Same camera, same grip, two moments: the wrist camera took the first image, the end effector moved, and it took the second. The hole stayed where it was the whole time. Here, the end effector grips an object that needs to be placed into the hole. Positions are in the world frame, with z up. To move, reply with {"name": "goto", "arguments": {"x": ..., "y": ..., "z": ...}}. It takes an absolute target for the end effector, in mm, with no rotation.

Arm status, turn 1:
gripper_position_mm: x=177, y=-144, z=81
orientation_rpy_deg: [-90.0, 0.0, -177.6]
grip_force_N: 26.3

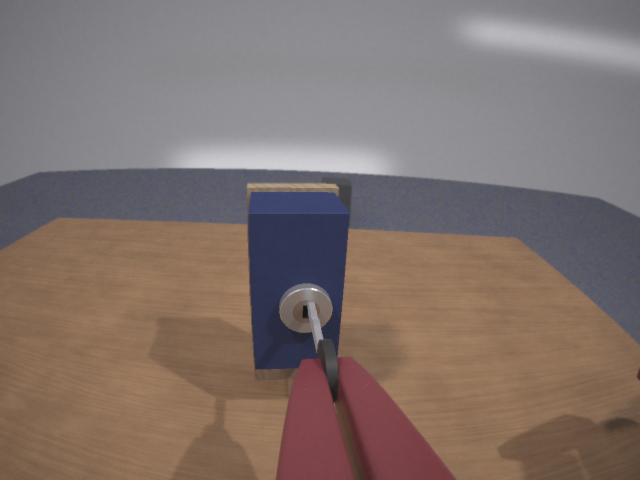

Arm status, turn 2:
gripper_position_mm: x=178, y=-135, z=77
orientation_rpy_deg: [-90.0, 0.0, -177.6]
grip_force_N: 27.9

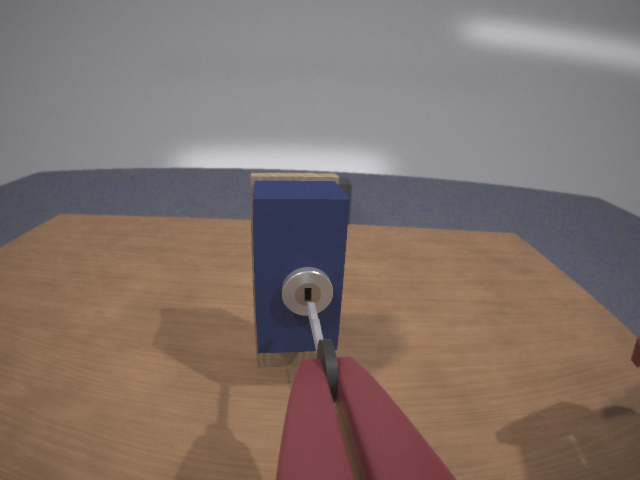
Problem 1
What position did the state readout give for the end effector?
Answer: x=178, y=-135, z=77

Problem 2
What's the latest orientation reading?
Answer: [-90.0, 0.0, -177.6]

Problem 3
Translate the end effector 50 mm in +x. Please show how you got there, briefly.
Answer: Now at x=178, y=-135, z=77
Move by x=50, y=0, z=0
x: 178 + 50 = 228
y: -135 + 0 = -135
z: 77 + 0 = 77
=> {"name": "goto", "arguments": {"x": 228, "y": -135, "z": 77}}

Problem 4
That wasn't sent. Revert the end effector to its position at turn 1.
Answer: {"name": "goto", "arguments": {"x": 177, "y": -144, "z": 81}}
